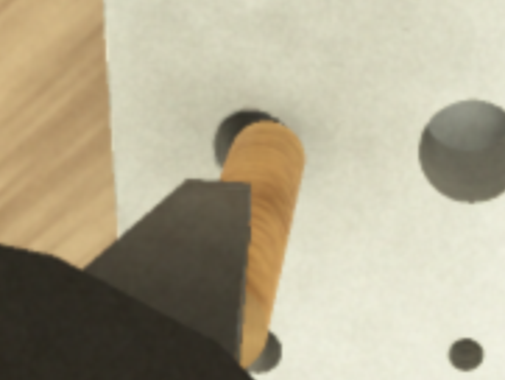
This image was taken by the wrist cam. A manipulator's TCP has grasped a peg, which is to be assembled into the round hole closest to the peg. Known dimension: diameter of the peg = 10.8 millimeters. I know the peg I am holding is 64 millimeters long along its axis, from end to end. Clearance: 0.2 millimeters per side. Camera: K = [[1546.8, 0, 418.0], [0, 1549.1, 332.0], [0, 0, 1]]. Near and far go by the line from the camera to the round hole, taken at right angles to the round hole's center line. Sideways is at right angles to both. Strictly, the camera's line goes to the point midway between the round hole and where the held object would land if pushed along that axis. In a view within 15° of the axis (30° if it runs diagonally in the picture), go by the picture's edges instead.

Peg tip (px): x=267, y=158
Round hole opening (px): x=251, y=147
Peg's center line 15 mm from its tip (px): x=258, y=189
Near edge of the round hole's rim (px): x=265, y=113
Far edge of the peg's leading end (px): x=254, y=191
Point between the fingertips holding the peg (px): x=219, y=283
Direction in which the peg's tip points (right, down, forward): [-0.01, -0.38, 0.92]
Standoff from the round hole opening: 5 mm
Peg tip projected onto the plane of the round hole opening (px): x=271, y=149
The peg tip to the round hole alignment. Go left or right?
Left
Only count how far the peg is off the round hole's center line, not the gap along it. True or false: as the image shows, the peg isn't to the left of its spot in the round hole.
True
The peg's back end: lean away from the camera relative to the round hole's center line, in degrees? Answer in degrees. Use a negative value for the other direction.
-1
